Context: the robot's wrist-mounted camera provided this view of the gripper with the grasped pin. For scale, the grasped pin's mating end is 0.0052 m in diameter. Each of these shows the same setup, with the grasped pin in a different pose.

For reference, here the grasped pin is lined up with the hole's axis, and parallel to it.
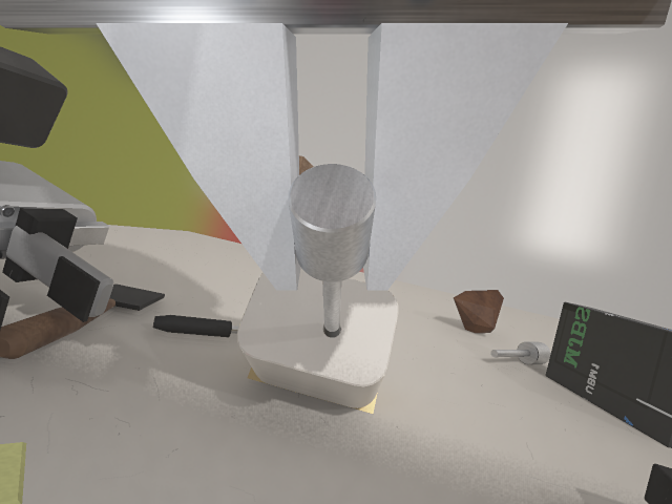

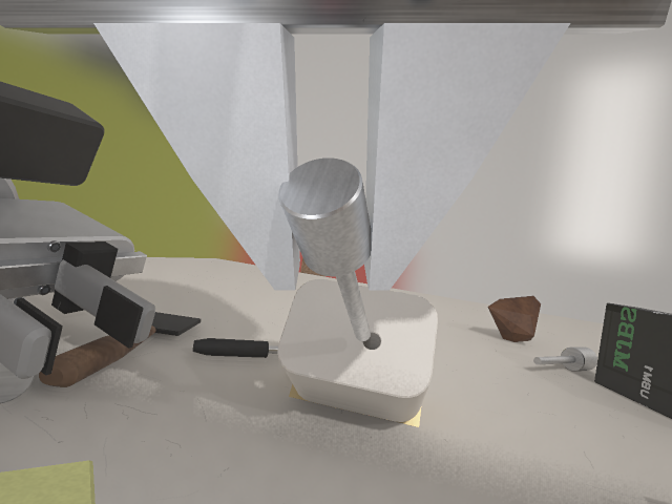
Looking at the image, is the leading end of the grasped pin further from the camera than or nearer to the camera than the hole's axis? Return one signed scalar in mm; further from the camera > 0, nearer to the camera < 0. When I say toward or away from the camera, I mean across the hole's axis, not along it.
-0.1
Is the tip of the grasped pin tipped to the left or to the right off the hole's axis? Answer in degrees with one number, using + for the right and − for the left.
+6
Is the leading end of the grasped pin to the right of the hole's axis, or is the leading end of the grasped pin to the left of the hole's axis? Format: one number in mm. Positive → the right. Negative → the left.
-2.9

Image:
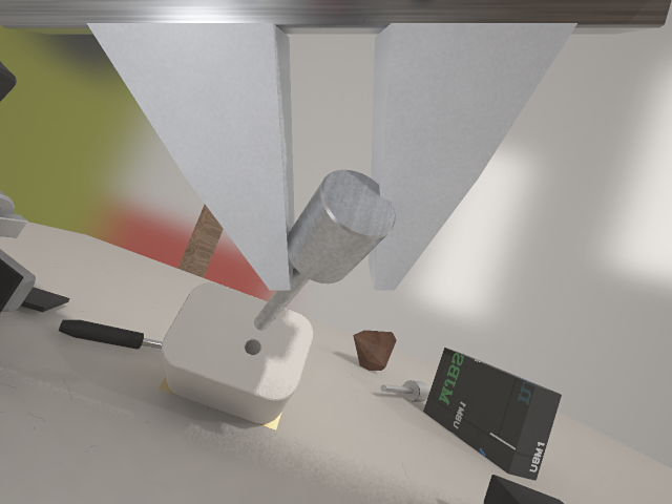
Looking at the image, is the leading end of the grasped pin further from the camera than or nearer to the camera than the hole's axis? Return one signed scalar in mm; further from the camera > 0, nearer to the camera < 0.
-2.7
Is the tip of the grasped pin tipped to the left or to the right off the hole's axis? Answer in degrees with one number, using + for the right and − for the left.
-10

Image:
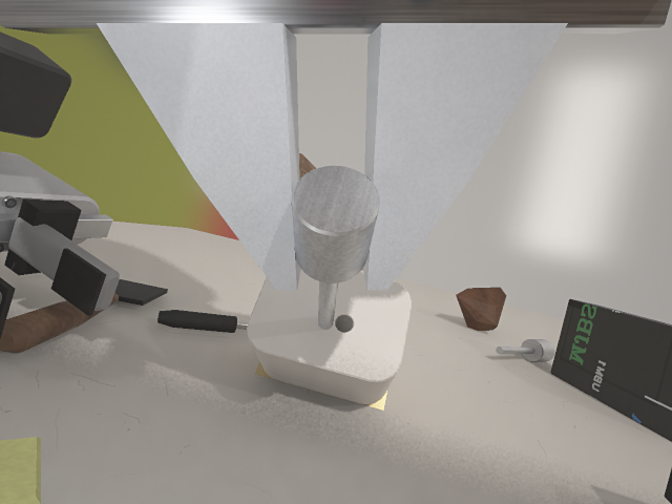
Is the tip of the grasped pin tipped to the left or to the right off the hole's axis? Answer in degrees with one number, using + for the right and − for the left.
-2
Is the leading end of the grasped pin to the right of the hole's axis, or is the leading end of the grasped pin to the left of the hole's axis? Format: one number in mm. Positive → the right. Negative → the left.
-6.3
